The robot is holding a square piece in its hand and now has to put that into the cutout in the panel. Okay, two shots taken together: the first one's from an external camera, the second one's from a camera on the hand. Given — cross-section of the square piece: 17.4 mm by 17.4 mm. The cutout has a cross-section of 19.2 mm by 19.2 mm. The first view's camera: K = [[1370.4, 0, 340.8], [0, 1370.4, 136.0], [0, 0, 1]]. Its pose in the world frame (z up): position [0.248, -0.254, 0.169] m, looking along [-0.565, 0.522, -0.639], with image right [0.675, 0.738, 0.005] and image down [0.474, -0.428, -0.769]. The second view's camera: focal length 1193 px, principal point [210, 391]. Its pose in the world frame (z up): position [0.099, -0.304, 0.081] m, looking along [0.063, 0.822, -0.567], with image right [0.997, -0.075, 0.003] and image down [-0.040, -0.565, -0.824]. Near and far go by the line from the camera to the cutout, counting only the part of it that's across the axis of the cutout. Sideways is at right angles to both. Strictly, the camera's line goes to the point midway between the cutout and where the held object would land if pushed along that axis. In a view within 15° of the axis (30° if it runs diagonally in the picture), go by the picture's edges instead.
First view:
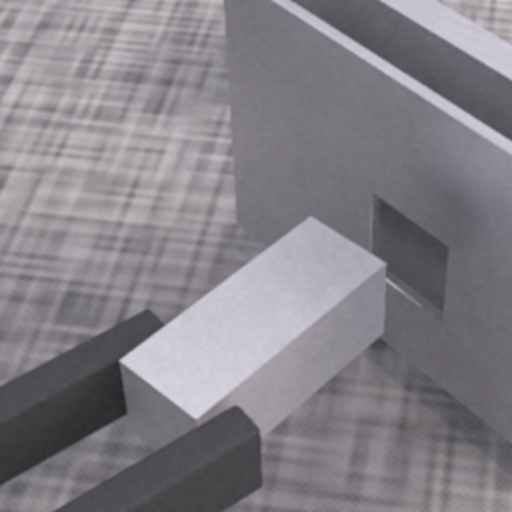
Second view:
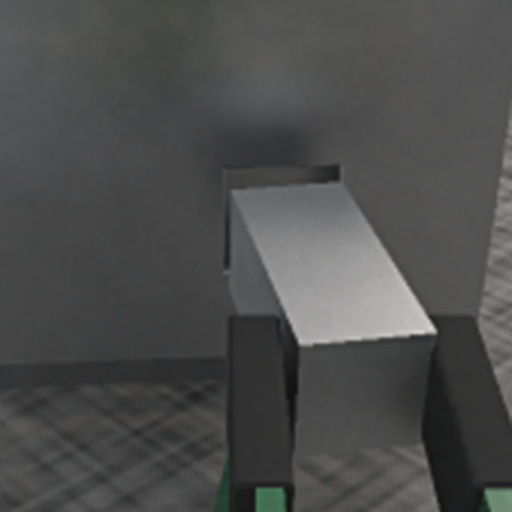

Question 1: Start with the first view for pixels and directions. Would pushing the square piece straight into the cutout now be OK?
Not yet. Tilt the square piece's rear end 5.0° up in the image and 3.2° away from the camera, pivoting on its tip. Move the square piece 3.4 mm down in the image and 2.5 mm away from the camera. Then slide it straight in.
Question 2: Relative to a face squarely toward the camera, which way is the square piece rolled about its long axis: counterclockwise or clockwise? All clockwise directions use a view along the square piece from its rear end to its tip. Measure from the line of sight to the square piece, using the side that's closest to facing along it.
Counterclockwise
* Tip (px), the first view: [347, 274]
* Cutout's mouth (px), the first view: [407, 257]
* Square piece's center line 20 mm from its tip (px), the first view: [268, 338]
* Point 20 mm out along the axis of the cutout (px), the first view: [326, 311]
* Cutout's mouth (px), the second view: [281, 220]
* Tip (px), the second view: [284, 237]
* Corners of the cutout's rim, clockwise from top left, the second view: [225, 169], [341, 166], [334, 269], [223, 272]
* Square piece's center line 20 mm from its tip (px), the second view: [316, 300]
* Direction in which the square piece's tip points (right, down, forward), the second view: [-0.18, -0.56, 0.81]
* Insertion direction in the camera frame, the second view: [-0.07, -0.57, 0.82]
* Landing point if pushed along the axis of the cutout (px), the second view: [274, 199]
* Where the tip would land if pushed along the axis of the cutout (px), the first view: [402, 238]
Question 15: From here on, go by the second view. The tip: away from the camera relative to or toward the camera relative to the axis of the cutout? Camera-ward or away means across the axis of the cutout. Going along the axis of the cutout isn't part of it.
Toward
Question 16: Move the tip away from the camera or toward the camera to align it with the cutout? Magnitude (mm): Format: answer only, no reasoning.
Away, 4.2 mm
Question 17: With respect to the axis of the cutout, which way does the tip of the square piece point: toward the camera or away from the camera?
Toward
